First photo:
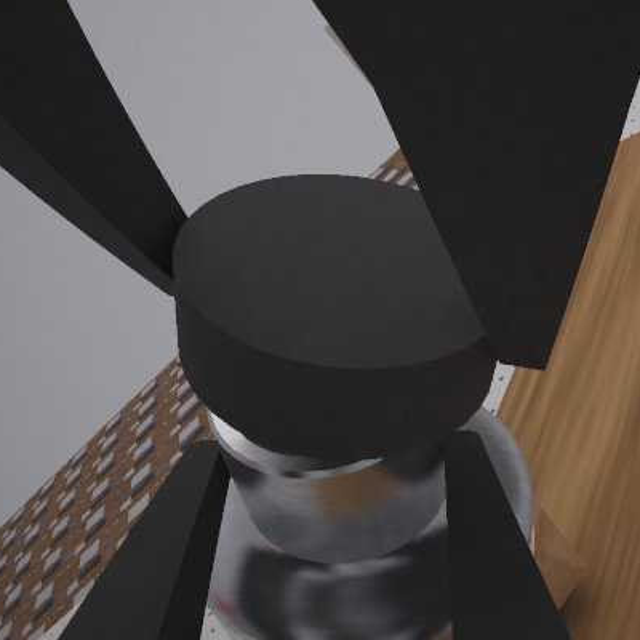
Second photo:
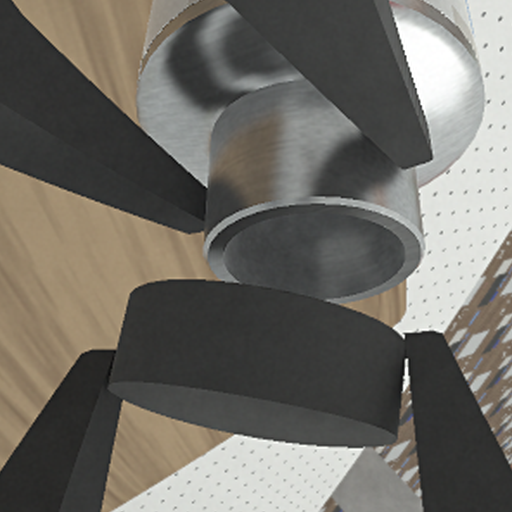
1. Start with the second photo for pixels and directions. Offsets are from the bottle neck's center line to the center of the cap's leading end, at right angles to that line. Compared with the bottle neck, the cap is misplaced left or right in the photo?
Left

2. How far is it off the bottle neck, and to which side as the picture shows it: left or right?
6.1 mm to the left

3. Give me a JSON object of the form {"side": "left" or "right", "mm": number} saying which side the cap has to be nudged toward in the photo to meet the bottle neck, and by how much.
{"side": "right", "mm": 6.1}

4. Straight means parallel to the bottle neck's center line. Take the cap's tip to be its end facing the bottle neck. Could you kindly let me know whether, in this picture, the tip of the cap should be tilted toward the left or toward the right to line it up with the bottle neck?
The tip should be tilted toward the left.

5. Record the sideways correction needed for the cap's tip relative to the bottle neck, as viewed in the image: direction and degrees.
Left, 10°

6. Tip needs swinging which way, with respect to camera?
Away from the camera.

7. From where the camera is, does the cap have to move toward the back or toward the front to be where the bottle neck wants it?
back
